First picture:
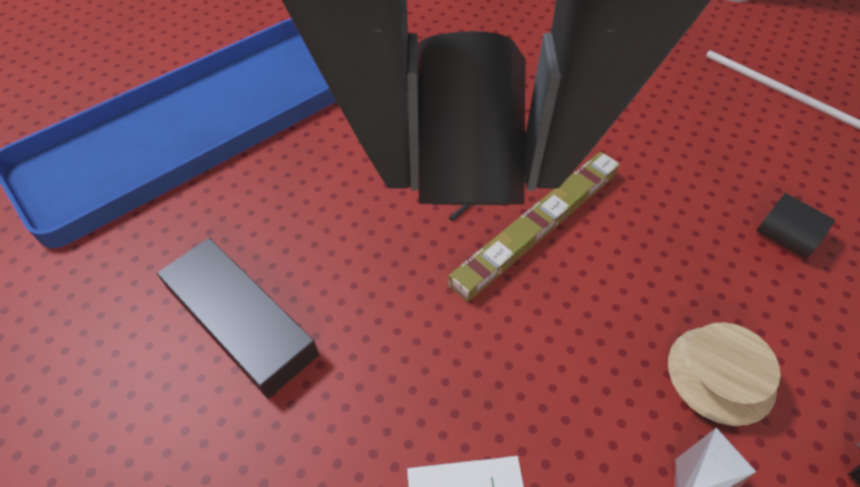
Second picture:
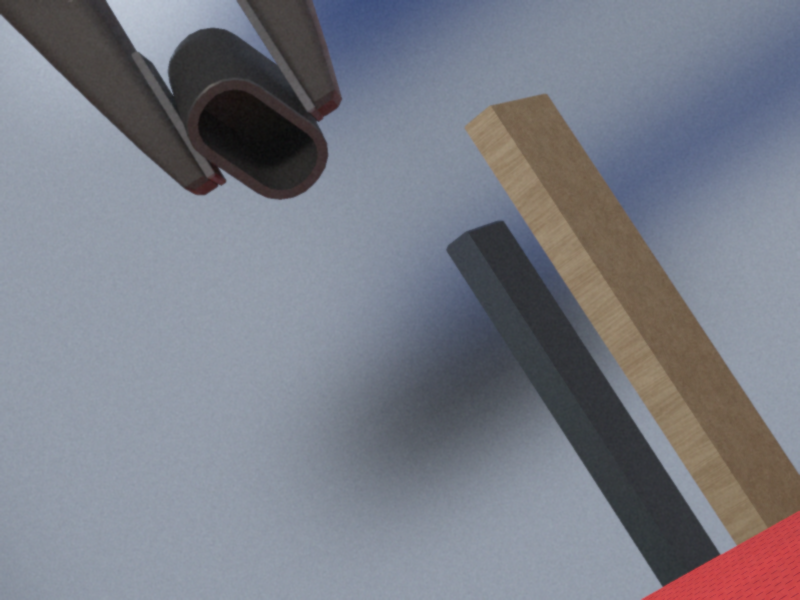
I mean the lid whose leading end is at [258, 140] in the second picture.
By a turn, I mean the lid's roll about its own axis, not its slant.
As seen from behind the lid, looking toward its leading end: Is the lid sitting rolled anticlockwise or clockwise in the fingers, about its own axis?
clockwise

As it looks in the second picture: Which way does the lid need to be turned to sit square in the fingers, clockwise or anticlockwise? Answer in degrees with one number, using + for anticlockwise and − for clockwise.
-19

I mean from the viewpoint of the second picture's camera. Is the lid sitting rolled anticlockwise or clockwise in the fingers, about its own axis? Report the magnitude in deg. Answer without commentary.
anticlockwise, 19°

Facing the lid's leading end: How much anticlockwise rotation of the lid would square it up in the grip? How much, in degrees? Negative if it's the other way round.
-19
